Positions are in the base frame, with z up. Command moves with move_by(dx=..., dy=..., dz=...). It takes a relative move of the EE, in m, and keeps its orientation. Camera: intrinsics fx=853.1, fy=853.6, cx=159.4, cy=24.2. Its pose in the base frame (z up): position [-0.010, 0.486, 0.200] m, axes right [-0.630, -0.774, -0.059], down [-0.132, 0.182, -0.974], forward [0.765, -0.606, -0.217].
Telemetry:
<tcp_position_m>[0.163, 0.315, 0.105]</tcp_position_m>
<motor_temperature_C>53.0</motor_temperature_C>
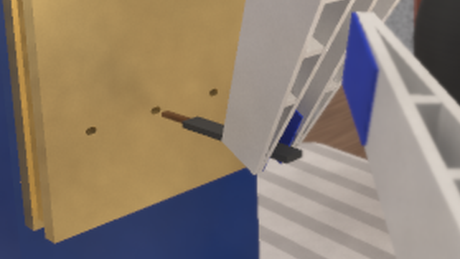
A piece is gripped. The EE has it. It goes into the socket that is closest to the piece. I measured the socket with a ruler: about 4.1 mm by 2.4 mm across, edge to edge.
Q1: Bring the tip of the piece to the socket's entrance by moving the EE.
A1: move_by(dx=0.005, dy=0.000, dz=0.000)
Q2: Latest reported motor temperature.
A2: 53.0 C
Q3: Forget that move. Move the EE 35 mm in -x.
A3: move_by(dx=-0.035, dy=0.000, dz=0.000)
